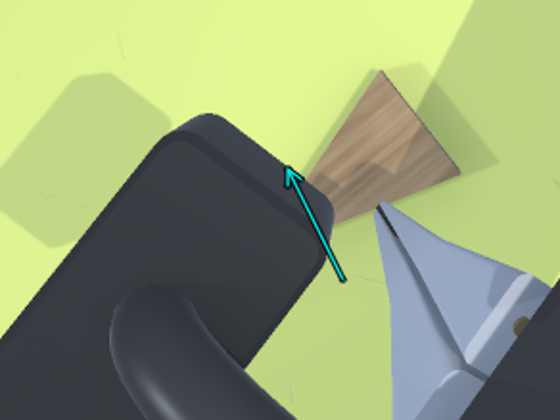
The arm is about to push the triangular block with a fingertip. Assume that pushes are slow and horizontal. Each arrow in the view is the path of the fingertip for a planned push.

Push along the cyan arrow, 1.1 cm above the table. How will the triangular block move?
It slides, and turns clockwise by about 35° (seen from above).
